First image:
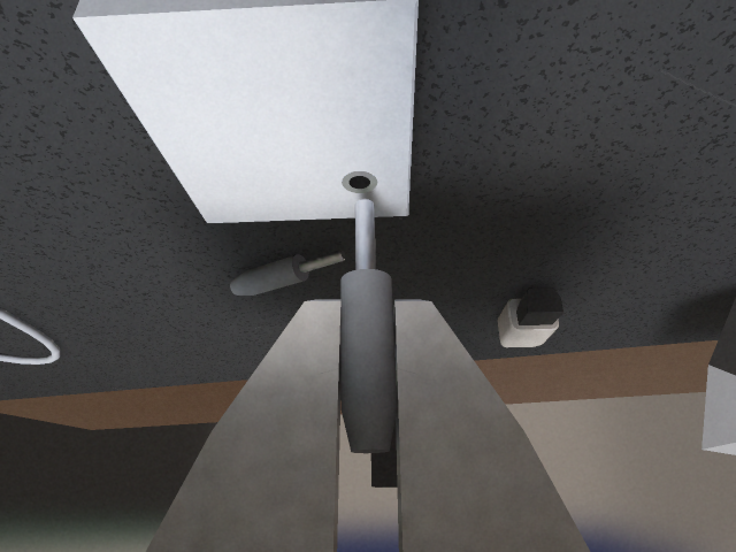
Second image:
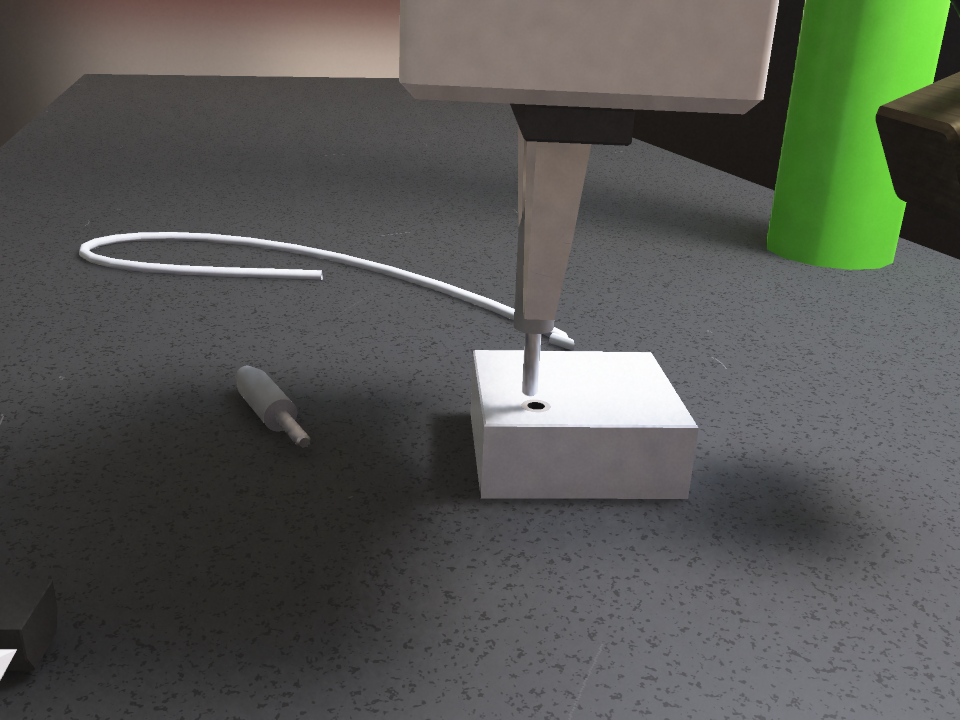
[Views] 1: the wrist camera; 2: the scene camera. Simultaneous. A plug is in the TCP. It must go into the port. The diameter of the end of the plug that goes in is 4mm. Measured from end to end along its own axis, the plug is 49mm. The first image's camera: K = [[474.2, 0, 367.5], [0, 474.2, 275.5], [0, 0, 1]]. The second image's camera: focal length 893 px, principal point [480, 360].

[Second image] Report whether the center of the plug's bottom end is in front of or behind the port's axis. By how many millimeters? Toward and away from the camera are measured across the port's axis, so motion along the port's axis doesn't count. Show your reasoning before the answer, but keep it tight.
The second image: leading end at [529, 393], port at [536, 405]
The first image: leading end at [364, 202], port at [359, 182]
Let g be the gap along the axis, d the offset away from the second image's camera, and s the offset to the right in the second image
s ≈ -1.8 mm
In the second image it looks 2.9 mm out along the axis: 0.9 g + 0.43 d = 2.9
In the first image it looks 1.0 mm across the axis (right is positive): -1.0 d + 0.08 s = 1.0
Solving: g = 3.8 mm, d = -1.1 mm
=> In front, 1.1 mm
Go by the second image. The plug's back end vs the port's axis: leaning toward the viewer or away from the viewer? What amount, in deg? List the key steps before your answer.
If it were straight, the plug would be seen about 65° from end-on
It's seen about 65° from end-on
Its back end leans 65 - 65 = 0°
=> 0°
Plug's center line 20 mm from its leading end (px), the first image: [366, 289]
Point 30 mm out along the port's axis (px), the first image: [360, 316]
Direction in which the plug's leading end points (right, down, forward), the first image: [-0.02, -0.90, 0.44]
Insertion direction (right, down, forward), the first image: [-0.01, -0.90, 0.44]
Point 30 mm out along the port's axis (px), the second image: [544, 292]
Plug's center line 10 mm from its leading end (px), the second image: [531, 357]
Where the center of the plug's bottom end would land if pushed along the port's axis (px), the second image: [528, 407]
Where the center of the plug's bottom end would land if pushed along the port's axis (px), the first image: [364, 187]
